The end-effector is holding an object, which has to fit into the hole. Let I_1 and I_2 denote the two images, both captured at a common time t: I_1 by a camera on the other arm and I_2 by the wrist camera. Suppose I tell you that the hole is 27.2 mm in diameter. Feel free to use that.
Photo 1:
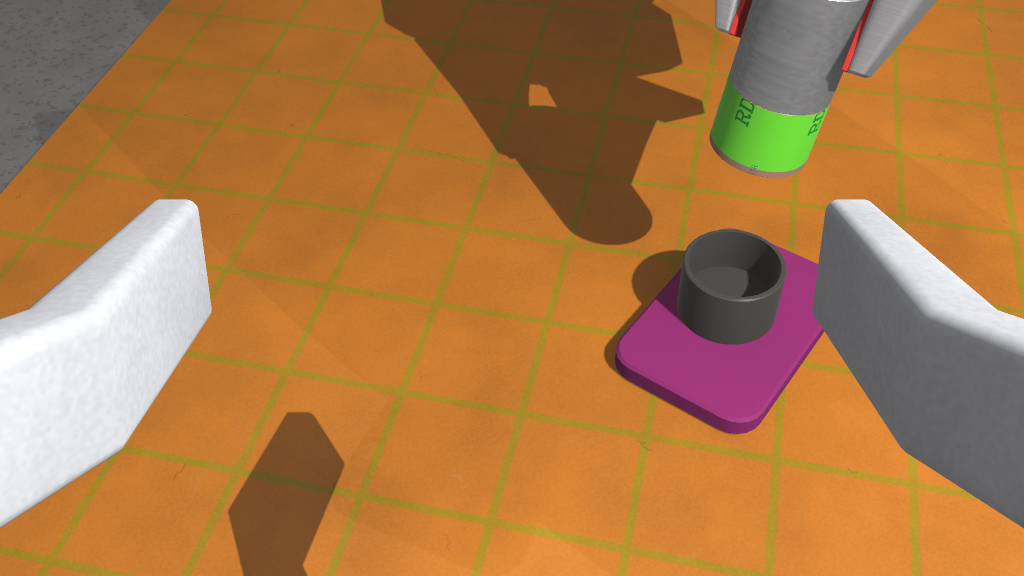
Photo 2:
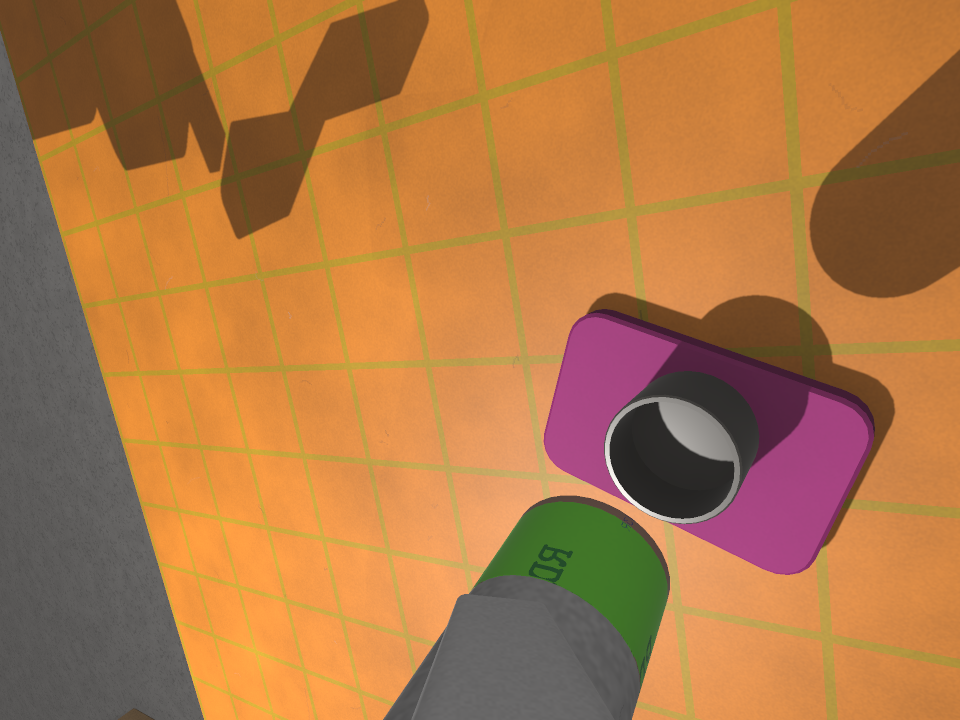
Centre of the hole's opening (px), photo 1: (734, 263)
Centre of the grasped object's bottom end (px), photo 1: (757, 148)
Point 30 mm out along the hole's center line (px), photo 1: (750, 185)
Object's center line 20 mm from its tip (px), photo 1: (781, 83)
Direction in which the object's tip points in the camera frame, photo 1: [-0.13, 0.71, 0.69]
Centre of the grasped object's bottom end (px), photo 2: (588, 562)
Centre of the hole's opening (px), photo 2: (668, 461)
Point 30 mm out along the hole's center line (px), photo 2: (618, 525)
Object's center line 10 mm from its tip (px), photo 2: (568, 605)
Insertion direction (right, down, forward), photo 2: [0.54, -0.25, 0.80]
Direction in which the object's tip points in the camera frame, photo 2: [0.45, -0.38, 0.81]
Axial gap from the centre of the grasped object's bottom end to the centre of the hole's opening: 43.1 mm
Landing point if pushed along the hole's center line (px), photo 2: (668, 460)
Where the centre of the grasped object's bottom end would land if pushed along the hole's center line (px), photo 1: (734, 263)
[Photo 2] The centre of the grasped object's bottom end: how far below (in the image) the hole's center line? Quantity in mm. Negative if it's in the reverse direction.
-0.1
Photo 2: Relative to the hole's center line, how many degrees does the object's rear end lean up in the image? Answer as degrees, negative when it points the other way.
-7
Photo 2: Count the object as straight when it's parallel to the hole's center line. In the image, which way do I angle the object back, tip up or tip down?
Tip down
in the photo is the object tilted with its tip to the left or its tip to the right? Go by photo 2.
left
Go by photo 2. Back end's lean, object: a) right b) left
a
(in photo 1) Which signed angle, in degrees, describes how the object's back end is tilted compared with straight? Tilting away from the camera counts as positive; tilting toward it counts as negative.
+5°
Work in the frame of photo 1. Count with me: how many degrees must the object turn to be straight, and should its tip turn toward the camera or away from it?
5 degrees, away from the camera.
